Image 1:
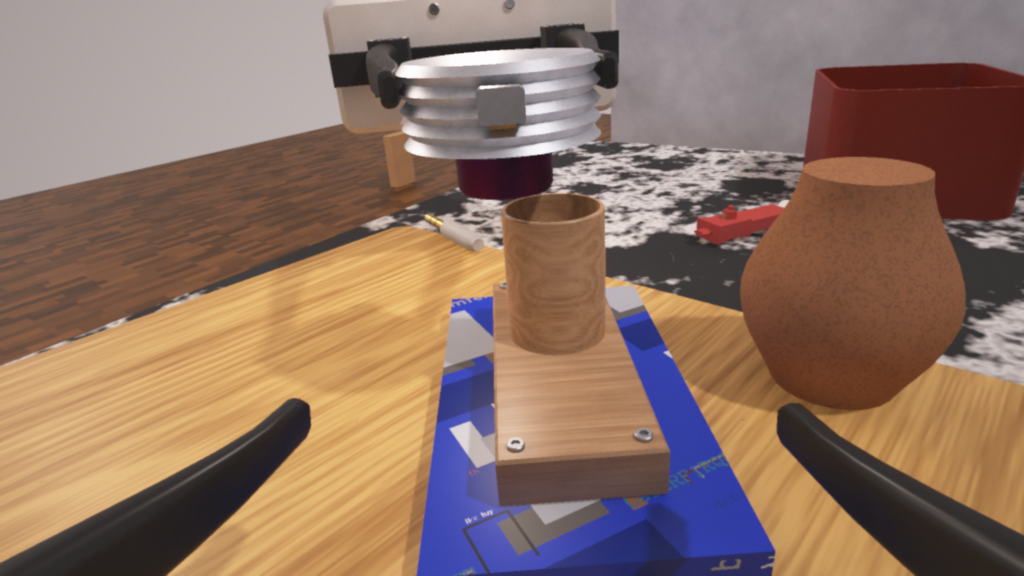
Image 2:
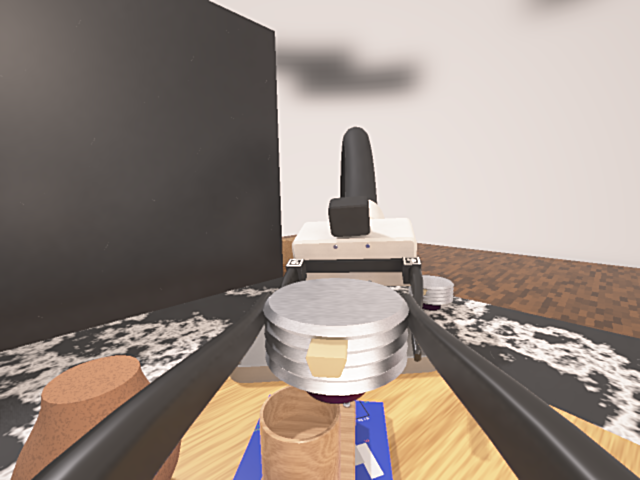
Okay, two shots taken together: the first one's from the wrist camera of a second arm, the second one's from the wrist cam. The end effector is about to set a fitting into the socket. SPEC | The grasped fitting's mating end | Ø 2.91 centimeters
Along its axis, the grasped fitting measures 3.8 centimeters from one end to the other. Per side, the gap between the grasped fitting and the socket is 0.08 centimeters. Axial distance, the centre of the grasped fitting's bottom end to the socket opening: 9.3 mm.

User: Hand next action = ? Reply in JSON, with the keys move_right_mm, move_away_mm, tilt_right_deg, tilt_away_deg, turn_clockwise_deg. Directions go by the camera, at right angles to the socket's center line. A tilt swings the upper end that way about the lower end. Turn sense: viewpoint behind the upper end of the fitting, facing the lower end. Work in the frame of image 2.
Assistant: {"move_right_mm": -15.2, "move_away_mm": -4.0, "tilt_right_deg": 0, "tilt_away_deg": 0, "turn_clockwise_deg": 0}
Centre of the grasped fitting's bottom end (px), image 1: (506, 187)
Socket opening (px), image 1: (552, 207)
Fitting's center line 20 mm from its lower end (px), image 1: (501, 120)
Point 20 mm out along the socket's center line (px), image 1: (549, 144)
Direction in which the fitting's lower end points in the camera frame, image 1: [0.07, 0.91, 0.41]
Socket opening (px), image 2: (300, 408)
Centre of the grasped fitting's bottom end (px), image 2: (335, 381)
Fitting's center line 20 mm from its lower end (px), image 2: (335, 337)
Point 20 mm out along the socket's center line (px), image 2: (299, 364)
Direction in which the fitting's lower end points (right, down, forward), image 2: [0.01, 0.99, 0.15]
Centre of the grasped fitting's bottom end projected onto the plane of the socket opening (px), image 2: (335, 401)
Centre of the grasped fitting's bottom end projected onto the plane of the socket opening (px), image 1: (508, 216)
